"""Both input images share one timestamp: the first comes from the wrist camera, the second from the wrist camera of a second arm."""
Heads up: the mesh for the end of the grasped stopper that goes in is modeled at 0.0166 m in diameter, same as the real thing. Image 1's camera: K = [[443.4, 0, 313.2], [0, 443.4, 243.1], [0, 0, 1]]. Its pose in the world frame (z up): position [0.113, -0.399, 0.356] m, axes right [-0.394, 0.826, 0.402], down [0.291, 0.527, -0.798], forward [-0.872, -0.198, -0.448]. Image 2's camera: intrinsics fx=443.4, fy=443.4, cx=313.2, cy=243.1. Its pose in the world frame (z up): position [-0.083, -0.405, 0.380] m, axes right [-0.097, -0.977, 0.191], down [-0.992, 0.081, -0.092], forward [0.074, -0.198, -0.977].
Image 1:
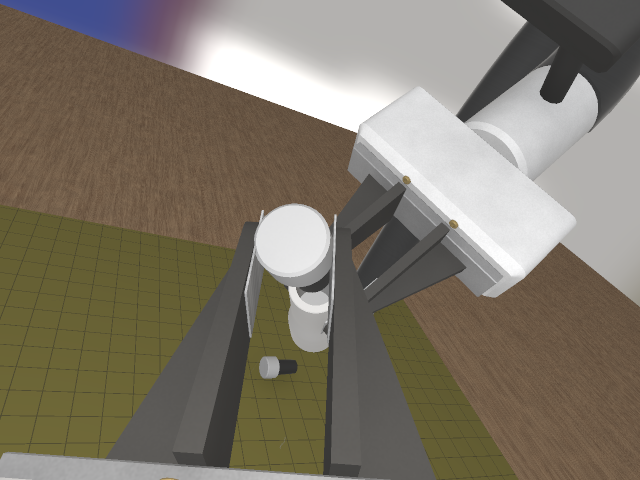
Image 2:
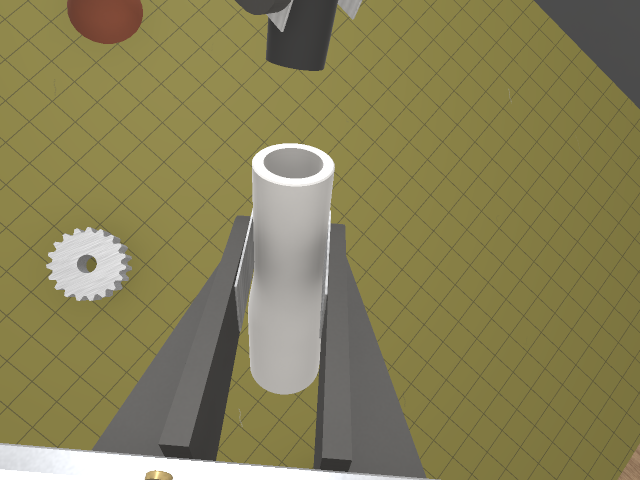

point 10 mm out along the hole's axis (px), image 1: (316, 279)
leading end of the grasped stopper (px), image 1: (312, 273)
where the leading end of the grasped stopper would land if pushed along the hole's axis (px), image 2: (291, 156)
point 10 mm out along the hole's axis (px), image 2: (295, 130)
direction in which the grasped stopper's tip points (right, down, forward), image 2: [-0.16, 0.84, 0.52]
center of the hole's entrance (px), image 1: (315, 286)
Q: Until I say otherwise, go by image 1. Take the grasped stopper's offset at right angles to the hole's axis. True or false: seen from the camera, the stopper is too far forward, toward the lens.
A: True
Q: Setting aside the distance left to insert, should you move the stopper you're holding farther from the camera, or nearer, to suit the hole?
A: Farther
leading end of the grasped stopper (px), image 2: (295, 63)
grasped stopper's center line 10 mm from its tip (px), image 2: (300, 20)
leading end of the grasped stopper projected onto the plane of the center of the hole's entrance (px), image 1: (311, 292)
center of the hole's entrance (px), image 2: (293, 162)
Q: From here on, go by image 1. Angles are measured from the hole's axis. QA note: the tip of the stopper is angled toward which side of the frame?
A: Right
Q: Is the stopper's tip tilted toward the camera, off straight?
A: No.
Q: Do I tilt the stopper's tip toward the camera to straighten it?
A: Yes.
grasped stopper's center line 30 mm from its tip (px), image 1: (296, 247)
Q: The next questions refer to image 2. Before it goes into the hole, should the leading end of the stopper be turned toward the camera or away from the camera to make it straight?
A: away
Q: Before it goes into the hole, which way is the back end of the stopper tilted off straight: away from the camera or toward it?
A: The back end is tilted 8° away from the camera.
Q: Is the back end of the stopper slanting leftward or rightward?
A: It slants rightward.
